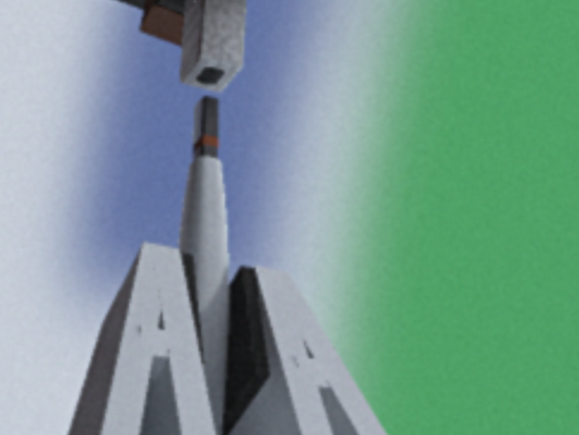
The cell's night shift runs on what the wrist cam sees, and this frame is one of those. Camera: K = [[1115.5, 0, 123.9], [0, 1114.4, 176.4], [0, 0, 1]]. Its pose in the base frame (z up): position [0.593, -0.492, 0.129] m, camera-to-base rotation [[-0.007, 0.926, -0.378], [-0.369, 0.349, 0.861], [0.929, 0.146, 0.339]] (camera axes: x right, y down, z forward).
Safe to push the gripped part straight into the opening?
Not yet. Swing the gripped part's rear end 2° left, pivoting on its tip. Move the gripped part 4 mm towards the camera. Then guide it straight in.
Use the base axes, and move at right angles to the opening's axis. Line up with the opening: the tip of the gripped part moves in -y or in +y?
-y
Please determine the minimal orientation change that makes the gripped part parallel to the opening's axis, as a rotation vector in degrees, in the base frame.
[0, 2, 1]
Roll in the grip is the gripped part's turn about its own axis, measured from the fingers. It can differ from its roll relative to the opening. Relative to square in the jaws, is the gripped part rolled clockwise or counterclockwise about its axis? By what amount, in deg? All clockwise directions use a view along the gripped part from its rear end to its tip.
Hard to tell from this view: probably between 29° clockwise and 8° counterclockwise. I'd look again from closer, or from another side.
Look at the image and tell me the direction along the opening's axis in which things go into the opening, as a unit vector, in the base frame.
[-0.99, 0.02, 0.10]
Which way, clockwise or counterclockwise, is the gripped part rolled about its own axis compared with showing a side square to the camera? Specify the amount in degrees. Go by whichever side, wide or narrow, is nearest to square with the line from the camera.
Unclear from this view: probably between 48° clockwise and 11° clockwise. A closer look or another angle would help.
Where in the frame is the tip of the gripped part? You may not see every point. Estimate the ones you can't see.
[206, 102]
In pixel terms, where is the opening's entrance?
[210, 76]
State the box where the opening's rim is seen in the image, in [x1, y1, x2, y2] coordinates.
[195, 66, 224, 85]
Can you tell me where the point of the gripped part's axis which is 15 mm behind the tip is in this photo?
[203, 210]
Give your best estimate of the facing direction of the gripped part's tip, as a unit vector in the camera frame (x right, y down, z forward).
[0.06, -0.91, 0.42]
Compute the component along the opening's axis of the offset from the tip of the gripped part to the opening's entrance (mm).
2
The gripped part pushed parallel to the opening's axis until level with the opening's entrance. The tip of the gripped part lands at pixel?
[207, 90]
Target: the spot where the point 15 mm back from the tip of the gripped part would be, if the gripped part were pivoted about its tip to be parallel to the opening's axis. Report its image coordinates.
[198, 209]
